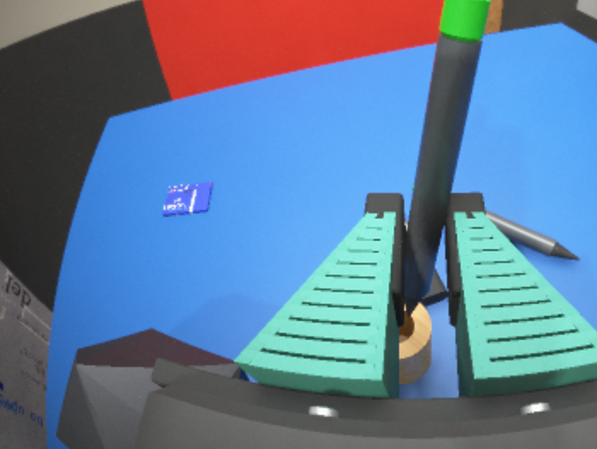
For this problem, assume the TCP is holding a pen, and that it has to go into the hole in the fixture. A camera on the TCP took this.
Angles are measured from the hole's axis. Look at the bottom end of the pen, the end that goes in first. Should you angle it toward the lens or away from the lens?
away
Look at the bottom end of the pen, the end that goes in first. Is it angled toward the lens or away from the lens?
toward
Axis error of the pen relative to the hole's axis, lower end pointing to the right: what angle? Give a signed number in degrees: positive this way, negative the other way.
-10
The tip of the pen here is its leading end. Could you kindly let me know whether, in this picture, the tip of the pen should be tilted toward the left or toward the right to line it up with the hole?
The tip should be tilted toward the right.
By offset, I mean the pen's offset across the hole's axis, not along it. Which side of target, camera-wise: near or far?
Near.
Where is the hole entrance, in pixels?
(394, 325)
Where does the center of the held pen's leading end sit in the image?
(408, 315)
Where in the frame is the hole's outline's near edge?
(396, 343)
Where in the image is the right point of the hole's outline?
(414, 323)
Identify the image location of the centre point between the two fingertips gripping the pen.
(424, 215)
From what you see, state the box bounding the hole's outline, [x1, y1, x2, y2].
[373, 308, 414, 343]
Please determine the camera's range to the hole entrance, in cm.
14.0 cm
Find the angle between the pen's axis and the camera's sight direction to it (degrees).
37°
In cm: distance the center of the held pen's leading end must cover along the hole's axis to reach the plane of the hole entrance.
1.0 cm
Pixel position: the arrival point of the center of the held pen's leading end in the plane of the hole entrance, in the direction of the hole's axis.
(410, 326)
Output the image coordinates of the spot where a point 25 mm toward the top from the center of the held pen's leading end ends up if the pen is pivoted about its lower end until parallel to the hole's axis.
(404, 278)
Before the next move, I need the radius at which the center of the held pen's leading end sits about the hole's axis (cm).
0.6 cm
